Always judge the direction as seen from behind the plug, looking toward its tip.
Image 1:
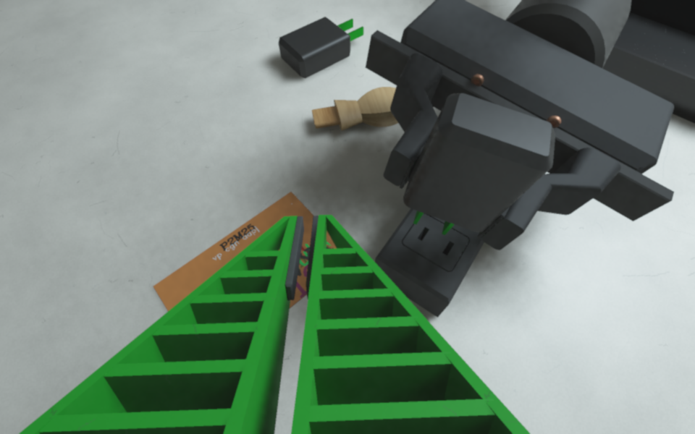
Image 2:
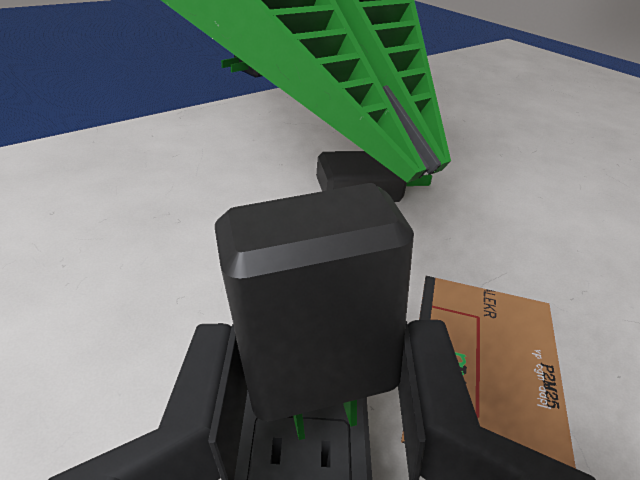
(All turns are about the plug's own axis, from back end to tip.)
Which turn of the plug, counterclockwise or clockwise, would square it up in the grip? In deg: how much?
Clockwise, 15°
